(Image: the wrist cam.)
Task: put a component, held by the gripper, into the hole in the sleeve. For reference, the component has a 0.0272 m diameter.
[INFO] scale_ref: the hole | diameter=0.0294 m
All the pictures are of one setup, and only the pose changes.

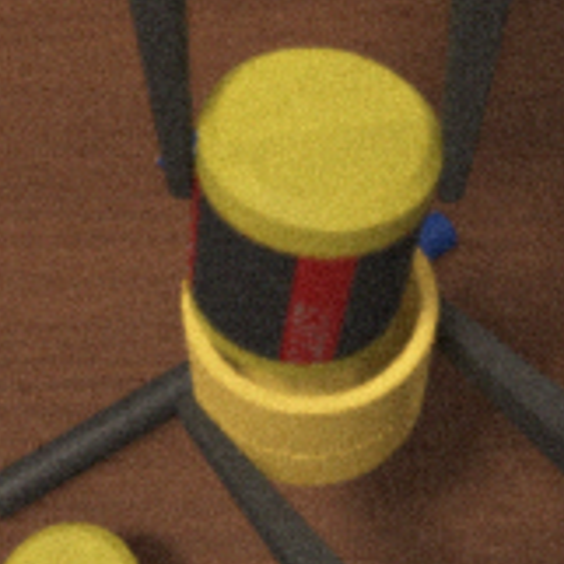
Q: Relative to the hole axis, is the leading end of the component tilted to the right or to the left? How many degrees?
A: left, 7 degrees
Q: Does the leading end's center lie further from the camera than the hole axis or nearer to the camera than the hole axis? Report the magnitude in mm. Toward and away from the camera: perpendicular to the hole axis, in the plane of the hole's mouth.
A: nearer, 2.6 mm
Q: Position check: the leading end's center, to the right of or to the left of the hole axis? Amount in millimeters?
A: left, 2.3 mm
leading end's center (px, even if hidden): (291, 295)
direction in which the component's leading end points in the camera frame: [-0.10, 0.65, 0.75]
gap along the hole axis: 4.5 mm

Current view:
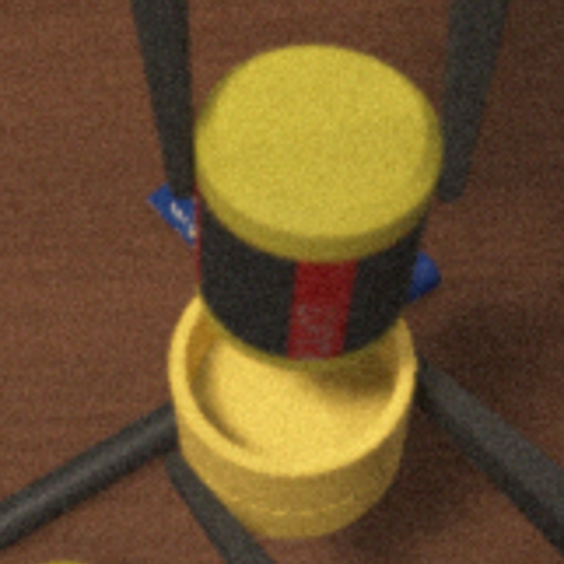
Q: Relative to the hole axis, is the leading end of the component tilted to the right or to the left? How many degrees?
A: left, 3 degrees
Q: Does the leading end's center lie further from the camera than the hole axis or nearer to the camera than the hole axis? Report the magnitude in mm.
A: further, 2.4 mm
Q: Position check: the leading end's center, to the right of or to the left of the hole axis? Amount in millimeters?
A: right, 1.3 mm
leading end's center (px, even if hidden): (301, 287)
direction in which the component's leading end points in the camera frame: [-0.05, 0.61, 0.79]
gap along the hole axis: 15.1 mm

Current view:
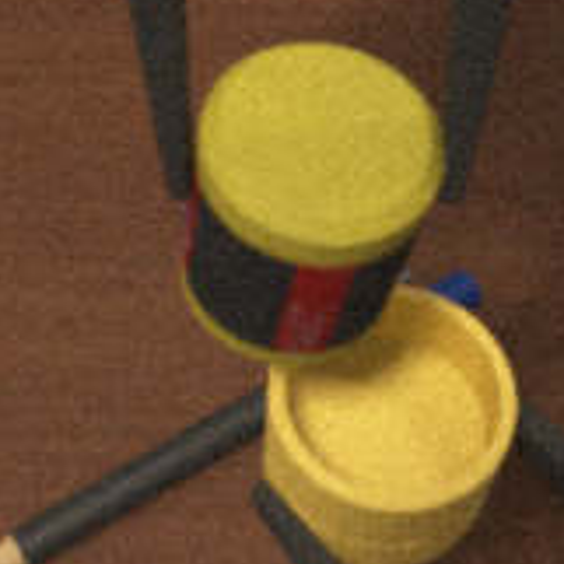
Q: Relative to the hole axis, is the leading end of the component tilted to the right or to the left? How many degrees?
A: left, 6 degrees
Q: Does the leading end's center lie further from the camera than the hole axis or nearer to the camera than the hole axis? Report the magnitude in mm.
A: further, 5.8 mm
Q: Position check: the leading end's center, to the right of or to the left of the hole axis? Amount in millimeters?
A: left, 16.5 mm
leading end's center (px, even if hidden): (284, 275)
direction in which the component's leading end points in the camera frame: [-0.14, 0.56, 0.82]
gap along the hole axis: 15.3 mm

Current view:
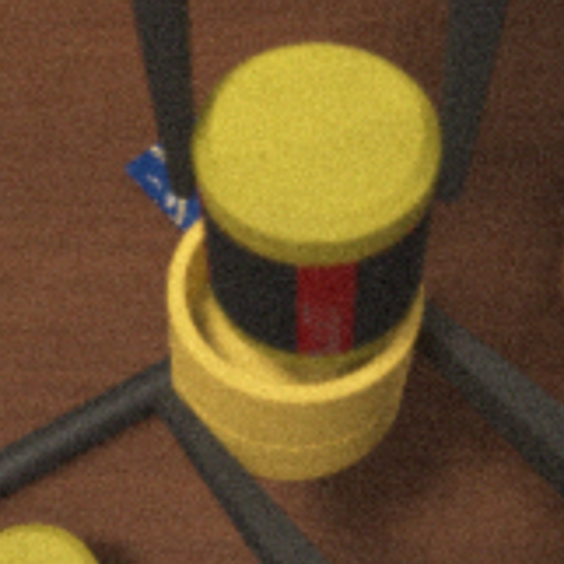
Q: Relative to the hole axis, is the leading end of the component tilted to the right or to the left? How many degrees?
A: right, 3 degrees
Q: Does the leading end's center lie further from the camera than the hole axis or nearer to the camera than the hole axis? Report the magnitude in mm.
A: nearer, 0.9 mm
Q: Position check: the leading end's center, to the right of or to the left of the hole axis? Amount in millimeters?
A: right, 2.3 mm
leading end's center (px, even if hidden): (314, 279)
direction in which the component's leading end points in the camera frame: [0.02, 0.58, 0.82]
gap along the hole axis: 3.3 mm

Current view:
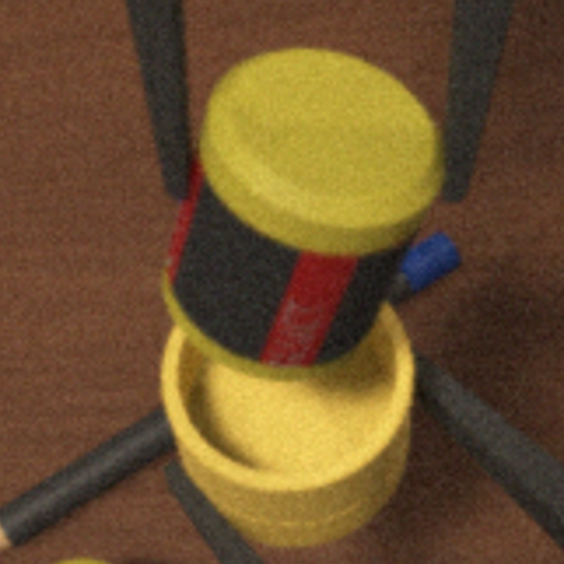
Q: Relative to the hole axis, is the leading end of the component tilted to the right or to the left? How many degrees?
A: left, 18 degrees
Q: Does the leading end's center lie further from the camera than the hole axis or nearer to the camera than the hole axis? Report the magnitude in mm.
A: further, 3.7 mm
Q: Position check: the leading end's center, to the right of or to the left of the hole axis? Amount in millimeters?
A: left, 1.5 mm
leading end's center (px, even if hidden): (265, 301)
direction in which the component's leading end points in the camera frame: [-0.23, 0.67, 0.70]
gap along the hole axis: 12.6 mm

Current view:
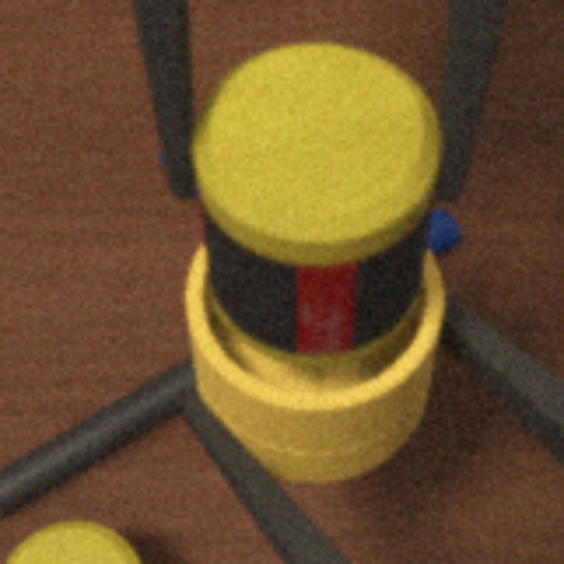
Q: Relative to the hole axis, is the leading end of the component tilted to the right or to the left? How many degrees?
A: 0 degrees
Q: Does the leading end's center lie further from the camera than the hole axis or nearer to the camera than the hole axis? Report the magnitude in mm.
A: 0.0 mm
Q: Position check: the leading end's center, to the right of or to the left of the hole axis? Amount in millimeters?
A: 0.0 mm
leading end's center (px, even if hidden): (314, 279)
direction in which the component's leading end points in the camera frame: [0.02, 0.58, 0.82]
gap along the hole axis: 2.9 mm

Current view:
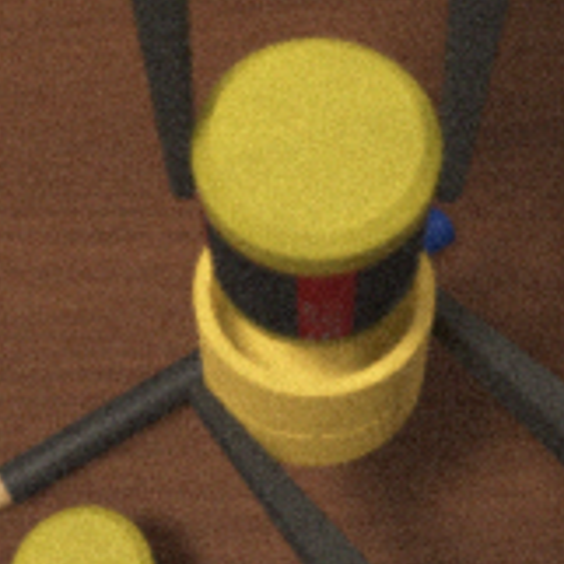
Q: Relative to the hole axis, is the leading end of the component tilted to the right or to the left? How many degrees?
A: 0 degrees
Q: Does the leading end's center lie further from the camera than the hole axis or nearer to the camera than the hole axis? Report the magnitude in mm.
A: nearer, 2.9 mm
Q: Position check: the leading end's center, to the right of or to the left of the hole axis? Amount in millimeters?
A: right, 0.1 mm
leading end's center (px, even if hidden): (315, 254)
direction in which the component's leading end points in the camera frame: [0.02, 0.45, 0.89]
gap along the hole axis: 12.9 mm

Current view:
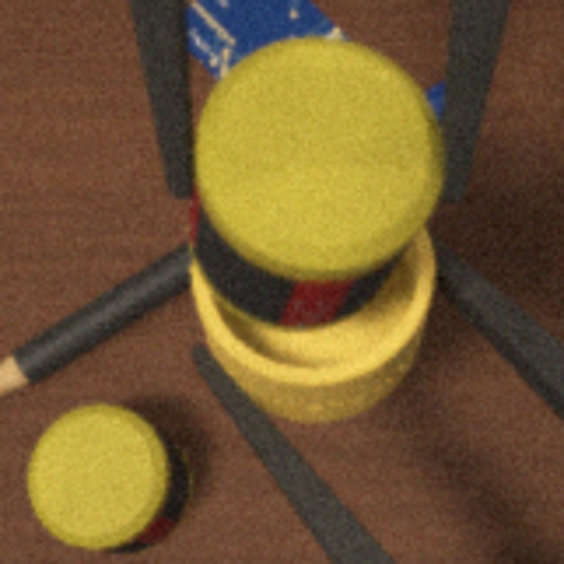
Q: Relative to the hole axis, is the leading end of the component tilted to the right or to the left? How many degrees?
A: left, 8 degrees
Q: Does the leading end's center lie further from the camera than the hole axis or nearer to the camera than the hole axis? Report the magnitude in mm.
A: further, 0.4 mm
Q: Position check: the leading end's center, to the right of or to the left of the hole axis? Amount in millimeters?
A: left, 2.5 mm
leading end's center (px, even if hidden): (291, 234)
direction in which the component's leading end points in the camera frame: [-0.10, 0.34, 0.93]
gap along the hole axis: 11.2 mm
